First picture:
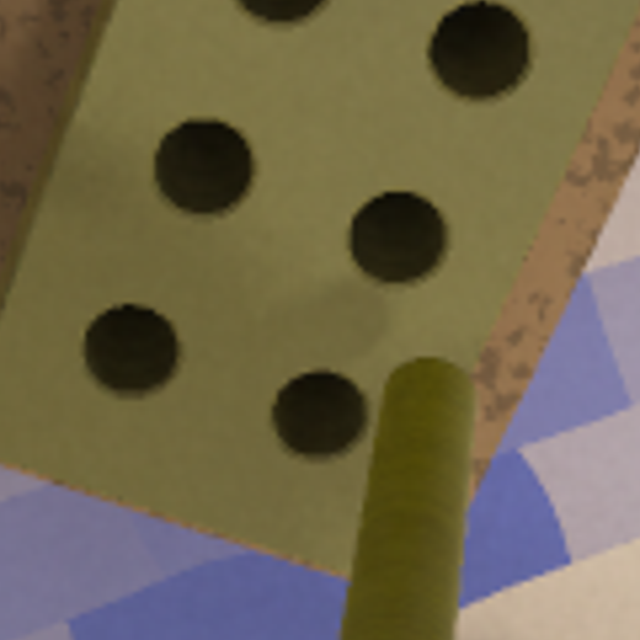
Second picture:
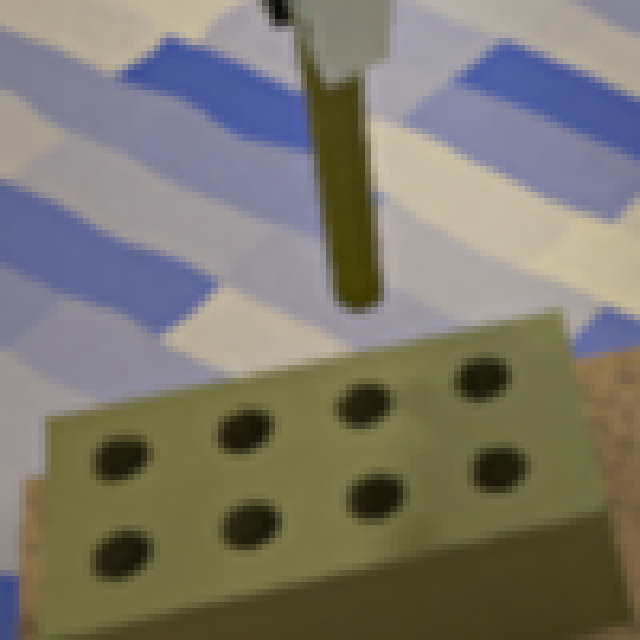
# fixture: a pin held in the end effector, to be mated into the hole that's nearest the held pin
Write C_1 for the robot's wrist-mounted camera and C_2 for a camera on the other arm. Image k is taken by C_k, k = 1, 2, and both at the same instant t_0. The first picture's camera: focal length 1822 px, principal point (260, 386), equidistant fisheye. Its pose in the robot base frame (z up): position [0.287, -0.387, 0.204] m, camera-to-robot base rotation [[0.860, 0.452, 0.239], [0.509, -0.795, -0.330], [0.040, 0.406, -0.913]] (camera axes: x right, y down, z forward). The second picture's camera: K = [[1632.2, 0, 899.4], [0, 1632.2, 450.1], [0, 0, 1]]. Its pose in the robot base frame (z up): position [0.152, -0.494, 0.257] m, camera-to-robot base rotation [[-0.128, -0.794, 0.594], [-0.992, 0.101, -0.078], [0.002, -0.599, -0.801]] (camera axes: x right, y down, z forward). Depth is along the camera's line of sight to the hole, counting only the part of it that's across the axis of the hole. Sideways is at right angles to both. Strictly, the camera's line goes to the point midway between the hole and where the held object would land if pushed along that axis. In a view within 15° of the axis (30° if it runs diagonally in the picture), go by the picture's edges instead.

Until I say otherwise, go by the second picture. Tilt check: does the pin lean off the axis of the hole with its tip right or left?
left
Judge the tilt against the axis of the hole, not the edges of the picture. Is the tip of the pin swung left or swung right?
It's swung left.
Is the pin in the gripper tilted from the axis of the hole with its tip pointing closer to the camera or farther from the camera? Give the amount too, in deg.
farther, 9°
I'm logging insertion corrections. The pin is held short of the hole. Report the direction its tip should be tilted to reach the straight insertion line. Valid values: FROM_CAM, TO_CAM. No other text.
TO_CAM
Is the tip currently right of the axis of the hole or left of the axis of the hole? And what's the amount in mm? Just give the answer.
right, 5.7 mm
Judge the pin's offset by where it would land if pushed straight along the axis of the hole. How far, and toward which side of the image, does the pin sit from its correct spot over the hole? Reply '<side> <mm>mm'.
right 5.7mm
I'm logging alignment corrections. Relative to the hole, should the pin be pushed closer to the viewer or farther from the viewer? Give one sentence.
It should be pushed closer to the viewer.
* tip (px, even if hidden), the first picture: (430, 396)
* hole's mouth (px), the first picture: (397, 239)
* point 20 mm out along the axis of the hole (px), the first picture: (423, 317)
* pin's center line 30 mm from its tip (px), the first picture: (401, 609)
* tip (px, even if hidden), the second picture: (358, 293)
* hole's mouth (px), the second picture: (363, 404)
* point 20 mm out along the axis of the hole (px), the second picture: (331, 326)
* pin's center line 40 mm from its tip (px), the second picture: (337, 120)
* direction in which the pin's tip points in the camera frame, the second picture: [-0.20, 0.52, 0.83]
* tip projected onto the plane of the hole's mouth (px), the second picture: (394, 386)
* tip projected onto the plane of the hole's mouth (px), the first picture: (399, 297)
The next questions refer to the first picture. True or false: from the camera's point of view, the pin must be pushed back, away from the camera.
False
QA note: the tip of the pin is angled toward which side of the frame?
Right
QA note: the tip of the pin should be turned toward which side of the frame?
Left
